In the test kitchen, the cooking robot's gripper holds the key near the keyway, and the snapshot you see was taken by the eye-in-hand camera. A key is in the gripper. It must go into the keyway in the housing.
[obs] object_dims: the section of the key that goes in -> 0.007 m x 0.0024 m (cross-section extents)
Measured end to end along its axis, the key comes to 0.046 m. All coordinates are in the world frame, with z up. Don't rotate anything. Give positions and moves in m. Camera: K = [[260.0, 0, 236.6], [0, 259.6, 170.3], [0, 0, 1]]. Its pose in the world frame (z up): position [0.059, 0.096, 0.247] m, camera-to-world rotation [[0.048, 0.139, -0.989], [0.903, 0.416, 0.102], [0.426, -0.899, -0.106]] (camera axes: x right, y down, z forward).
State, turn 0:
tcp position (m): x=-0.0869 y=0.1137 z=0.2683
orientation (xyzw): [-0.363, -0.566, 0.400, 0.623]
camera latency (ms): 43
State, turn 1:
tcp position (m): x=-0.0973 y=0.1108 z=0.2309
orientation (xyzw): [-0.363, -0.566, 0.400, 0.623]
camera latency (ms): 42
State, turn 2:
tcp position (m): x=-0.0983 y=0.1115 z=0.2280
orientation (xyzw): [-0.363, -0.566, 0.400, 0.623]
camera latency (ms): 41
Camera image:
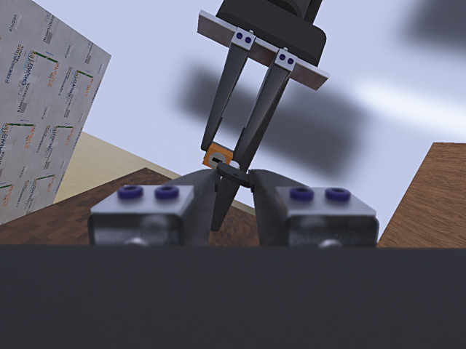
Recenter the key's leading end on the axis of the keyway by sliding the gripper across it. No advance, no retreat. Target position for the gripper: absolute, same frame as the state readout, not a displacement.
x=-0.0988 y=0.0995 z=0.2228
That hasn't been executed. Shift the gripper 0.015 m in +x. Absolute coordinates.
x=-0.0833 y=0.1115 z=0.2280
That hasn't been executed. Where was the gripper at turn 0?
x=-0.0869 y=0.1137 z=0.2683
